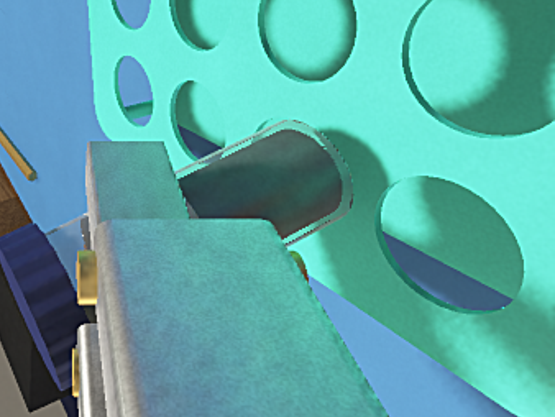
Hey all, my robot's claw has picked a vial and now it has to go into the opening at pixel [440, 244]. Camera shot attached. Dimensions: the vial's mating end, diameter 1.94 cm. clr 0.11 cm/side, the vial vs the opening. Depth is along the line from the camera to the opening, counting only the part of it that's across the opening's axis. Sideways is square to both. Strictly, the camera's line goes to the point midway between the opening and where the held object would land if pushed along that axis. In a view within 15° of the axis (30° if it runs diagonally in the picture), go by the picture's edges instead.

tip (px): (310, 167)
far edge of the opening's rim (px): (386, 258)
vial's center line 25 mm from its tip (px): (193, 227)
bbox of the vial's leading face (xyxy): [274, 122, 352, 212]
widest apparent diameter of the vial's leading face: 103 px
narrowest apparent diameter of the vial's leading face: 60 px
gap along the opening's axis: 5 mm
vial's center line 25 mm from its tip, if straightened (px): (195, 208)
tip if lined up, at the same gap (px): (419, 253)
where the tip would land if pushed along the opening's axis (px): (330, 160)
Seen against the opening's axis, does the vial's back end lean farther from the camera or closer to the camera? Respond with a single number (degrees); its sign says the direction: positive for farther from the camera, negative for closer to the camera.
+9
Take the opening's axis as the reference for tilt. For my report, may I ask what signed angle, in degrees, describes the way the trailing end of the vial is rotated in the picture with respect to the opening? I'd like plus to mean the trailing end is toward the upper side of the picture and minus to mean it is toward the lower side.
-5°
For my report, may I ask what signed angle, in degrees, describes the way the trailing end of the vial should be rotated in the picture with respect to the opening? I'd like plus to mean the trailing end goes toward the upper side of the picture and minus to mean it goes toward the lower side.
+5°
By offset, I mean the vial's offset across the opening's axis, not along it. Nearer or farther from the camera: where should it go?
nearer
